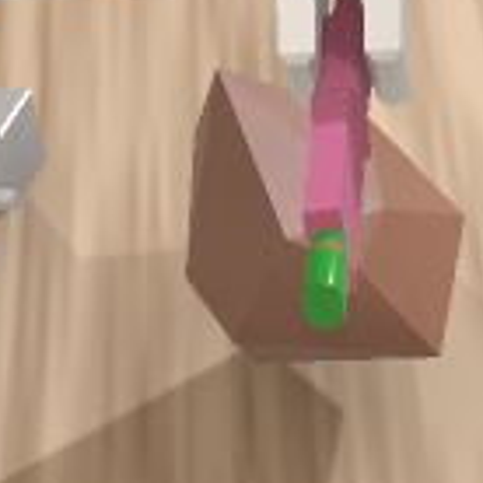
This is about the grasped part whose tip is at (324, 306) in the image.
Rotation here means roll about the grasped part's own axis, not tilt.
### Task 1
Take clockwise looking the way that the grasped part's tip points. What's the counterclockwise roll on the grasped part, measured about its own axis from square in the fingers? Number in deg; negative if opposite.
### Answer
-6

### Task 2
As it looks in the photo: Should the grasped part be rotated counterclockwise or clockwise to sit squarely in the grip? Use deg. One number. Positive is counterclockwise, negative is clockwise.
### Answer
-6

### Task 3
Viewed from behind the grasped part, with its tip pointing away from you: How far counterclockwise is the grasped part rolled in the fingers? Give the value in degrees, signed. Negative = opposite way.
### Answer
-6

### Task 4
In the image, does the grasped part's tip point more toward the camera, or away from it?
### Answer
toward
